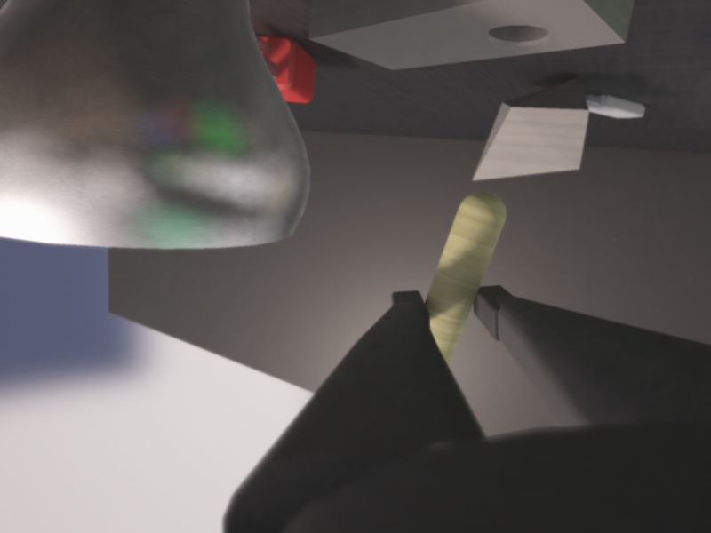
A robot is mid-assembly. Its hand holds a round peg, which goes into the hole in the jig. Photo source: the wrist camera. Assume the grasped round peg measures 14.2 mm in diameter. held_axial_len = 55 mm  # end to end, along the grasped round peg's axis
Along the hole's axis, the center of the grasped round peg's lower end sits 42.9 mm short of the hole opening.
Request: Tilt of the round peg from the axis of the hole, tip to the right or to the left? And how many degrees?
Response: Right, 11°
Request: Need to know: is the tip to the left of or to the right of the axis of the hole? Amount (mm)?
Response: Left, 1 mm
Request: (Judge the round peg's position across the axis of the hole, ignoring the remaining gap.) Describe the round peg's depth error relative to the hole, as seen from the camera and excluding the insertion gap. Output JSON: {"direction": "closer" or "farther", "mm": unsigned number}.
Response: {"direction": "farther", "mm": 2}
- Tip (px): (489, 192)
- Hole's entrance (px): (517, 36)
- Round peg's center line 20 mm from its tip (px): (466, 255)
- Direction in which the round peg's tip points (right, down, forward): [0.30, -0.93, -0.22]
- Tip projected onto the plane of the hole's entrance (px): (515, 38)
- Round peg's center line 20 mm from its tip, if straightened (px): (479, 257)
